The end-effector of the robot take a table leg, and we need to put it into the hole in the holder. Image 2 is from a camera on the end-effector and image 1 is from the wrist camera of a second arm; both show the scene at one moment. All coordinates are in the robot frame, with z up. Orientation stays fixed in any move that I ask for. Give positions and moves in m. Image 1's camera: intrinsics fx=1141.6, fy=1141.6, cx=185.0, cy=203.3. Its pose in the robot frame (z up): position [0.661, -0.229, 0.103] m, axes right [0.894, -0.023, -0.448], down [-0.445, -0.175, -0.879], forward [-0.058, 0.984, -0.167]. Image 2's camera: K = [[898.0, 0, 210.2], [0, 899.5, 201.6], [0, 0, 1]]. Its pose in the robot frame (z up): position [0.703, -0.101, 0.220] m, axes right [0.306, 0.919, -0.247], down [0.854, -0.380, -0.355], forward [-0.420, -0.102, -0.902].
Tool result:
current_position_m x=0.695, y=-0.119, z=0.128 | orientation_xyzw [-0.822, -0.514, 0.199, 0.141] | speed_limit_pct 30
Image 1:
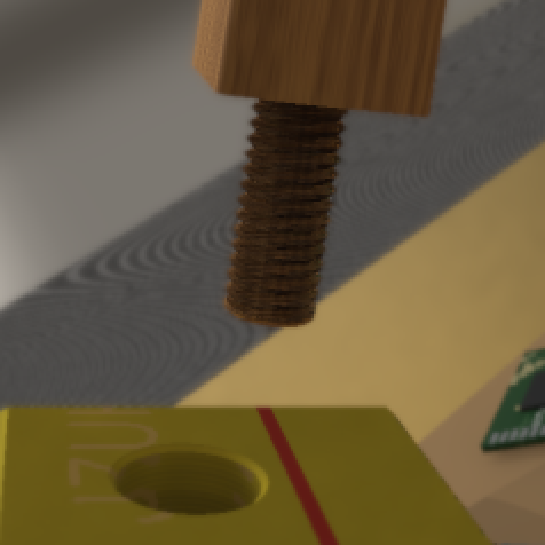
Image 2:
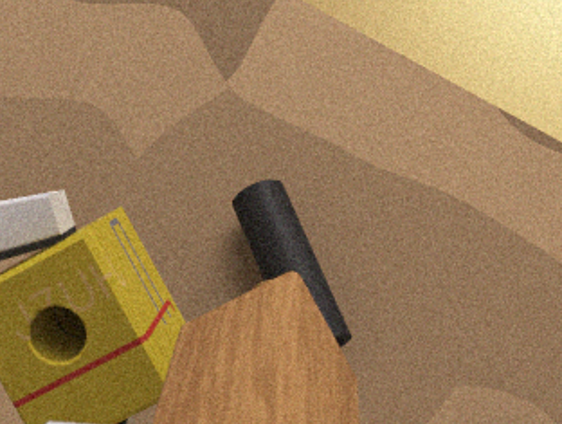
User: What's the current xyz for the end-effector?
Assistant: x=0.695, y=-0.119, z=0.128
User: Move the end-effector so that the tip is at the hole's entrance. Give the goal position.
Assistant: x=0.686, y=-0.157, z=0.131
